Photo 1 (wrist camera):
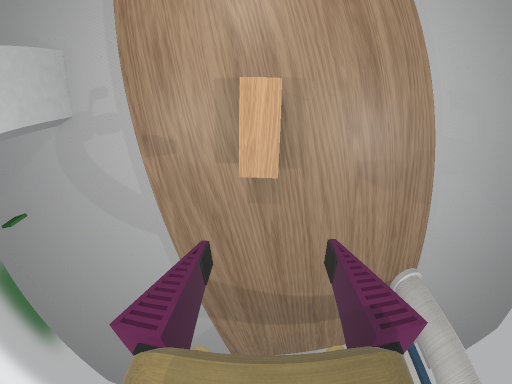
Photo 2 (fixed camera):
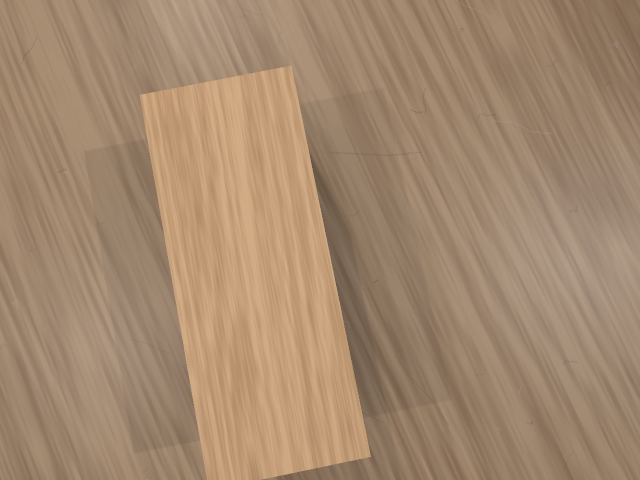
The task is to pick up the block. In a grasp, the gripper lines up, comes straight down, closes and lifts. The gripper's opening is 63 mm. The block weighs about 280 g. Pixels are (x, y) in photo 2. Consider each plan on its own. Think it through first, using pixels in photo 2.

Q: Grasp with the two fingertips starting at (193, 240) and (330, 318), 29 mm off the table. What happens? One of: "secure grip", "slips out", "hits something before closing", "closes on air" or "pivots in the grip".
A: Way in: a finger hits the block at (341, 311).
Answer: hits something before closing

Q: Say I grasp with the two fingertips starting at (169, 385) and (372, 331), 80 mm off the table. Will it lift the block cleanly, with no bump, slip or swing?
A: Way in: clear.
Between the pads: nothing. They close 10 mm short of it.
Answer: No
